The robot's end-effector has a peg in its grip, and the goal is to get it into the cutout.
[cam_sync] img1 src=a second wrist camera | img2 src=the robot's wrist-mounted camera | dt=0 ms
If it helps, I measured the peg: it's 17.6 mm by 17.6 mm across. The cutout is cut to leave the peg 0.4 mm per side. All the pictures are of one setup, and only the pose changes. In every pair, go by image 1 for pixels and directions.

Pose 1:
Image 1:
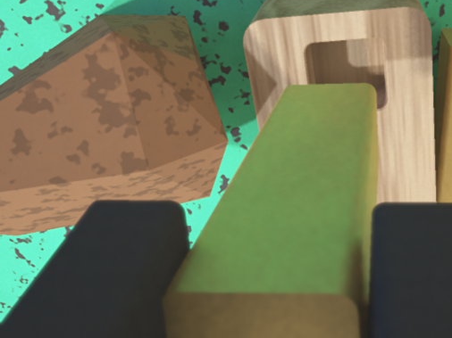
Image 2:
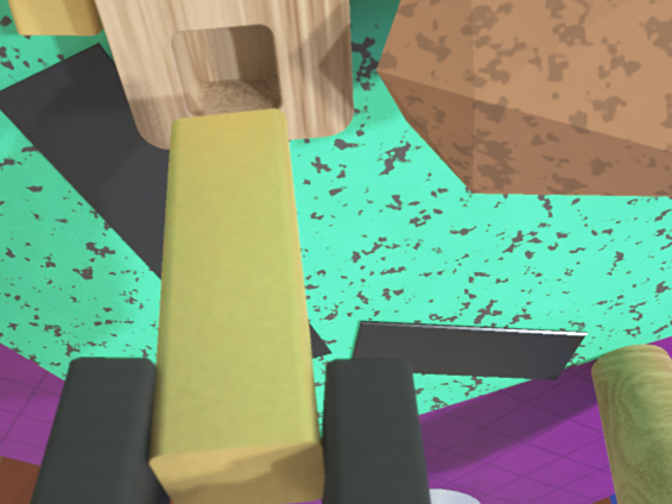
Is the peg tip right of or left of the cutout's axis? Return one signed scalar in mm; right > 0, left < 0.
-3
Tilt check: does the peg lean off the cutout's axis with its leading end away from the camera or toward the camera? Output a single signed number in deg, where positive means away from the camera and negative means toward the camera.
+4
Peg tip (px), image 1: (331, 127)

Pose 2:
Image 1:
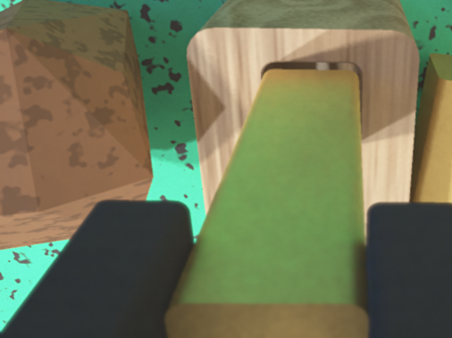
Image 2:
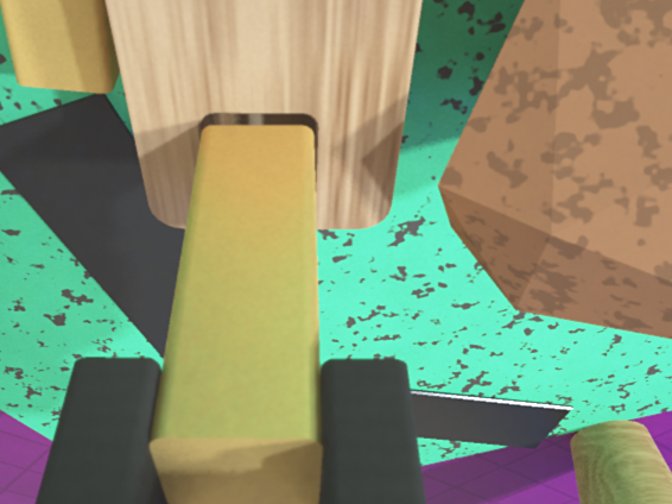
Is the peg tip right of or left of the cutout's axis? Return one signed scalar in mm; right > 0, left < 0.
0
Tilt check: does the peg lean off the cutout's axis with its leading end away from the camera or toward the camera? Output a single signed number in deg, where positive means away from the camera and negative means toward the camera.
0
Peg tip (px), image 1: (311, 112)
